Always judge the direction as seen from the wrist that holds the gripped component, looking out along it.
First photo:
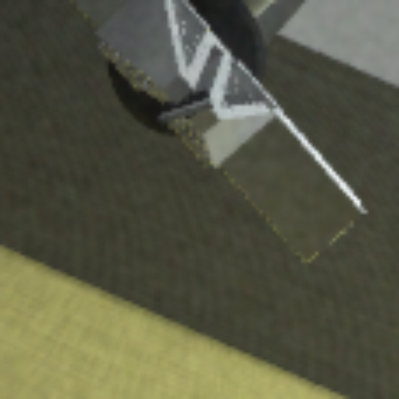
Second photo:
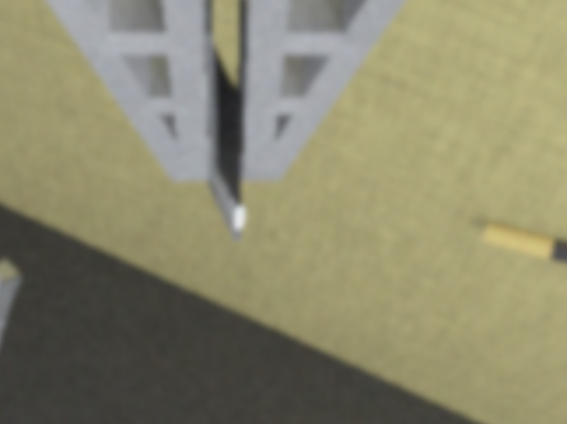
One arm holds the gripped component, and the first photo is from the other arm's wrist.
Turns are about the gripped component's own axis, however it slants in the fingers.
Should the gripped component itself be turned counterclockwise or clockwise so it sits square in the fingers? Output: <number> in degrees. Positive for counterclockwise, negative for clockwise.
-23

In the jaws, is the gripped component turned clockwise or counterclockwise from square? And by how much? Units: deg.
23 degrees counterclockwise
